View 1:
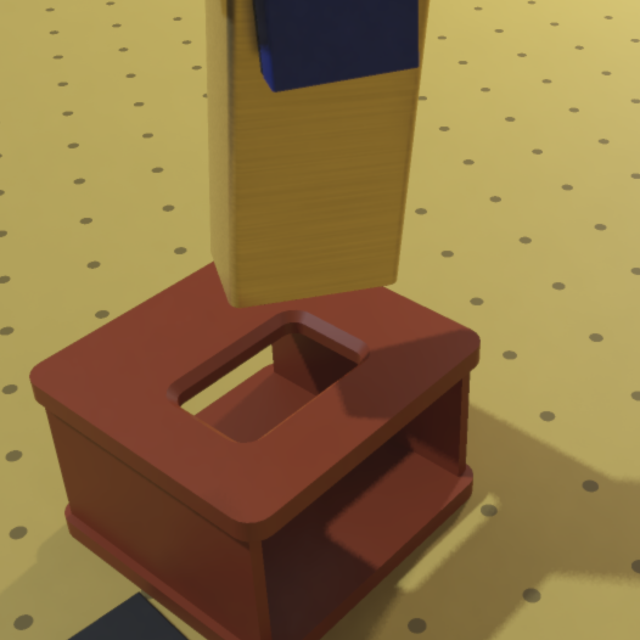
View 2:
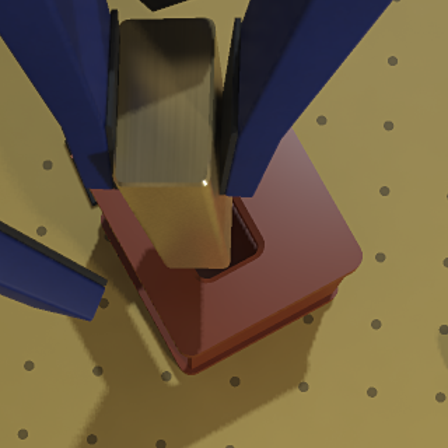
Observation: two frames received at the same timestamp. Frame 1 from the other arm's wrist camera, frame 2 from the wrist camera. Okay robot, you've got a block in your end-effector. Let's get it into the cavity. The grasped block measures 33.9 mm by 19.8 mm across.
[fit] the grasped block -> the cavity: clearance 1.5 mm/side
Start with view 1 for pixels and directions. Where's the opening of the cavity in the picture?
[270, 371]
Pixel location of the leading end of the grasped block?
[303, 267]
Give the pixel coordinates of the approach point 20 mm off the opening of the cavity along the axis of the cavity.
[263, 295]
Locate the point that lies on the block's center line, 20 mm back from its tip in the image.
[307, 184]
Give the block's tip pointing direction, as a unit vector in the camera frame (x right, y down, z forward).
[-0.11, 0.75, 0.65]
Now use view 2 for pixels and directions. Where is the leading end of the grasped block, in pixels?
[198, 212]
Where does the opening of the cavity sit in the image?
[206, 217]
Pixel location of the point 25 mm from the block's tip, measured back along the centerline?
[189, 183]
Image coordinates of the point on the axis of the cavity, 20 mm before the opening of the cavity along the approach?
[207, 194]
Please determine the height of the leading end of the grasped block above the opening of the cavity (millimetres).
26.7
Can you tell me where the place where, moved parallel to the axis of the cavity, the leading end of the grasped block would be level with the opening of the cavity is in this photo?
[197, 240]
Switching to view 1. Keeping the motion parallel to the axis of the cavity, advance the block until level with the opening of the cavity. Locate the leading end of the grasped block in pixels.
[310, 370]
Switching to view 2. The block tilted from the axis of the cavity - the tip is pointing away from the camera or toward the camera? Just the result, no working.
Away
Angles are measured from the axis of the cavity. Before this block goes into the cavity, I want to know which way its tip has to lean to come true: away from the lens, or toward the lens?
Toward the lens
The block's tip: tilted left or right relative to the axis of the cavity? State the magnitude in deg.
6 degrees right
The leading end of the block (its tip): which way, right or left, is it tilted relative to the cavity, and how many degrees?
Right, 6°
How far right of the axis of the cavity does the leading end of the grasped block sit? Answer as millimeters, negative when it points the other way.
-2.4
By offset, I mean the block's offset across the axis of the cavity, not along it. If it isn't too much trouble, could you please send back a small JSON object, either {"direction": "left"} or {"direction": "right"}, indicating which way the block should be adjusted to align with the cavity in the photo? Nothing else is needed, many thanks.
{"direction": "right"}
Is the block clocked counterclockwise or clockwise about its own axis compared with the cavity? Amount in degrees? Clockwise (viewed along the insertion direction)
31 degrees clockwise
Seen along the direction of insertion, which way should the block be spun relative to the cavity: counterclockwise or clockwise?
It should be spun counterclockwise.
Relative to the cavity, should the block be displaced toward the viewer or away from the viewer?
Away from the viewer
